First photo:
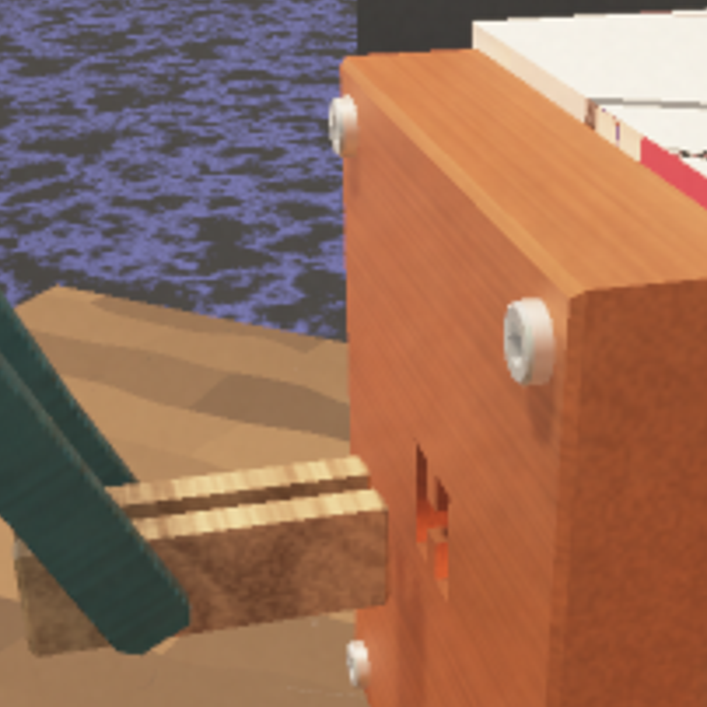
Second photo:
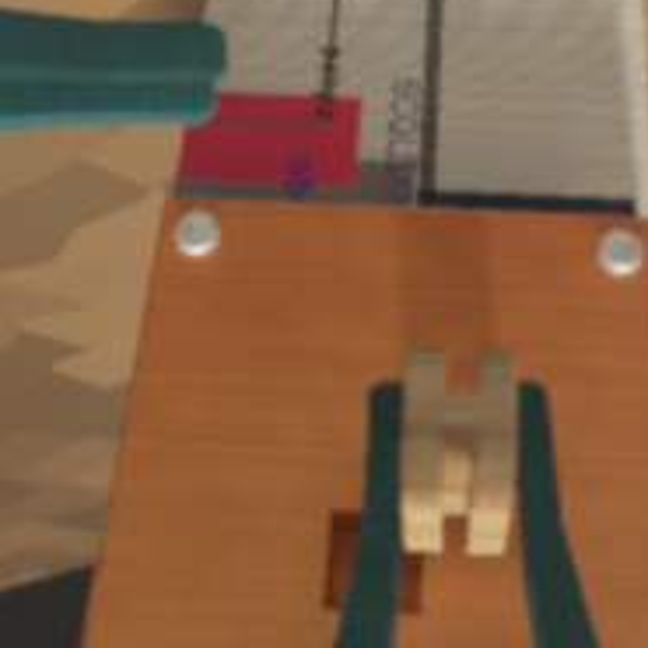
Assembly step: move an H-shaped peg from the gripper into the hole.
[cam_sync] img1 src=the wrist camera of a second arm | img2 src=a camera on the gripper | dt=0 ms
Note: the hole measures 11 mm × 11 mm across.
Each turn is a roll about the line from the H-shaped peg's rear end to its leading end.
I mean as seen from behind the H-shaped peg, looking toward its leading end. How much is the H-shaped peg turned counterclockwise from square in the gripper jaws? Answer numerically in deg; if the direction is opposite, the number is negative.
-2.6
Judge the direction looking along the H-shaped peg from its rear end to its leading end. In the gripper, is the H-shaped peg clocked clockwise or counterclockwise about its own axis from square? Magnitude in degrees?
2.6° clockwise
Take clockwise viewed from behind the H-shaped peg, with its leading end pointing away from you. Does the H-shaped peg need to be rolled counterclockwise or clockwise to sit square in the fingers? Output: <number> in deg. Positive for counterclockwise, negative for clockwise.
2.6
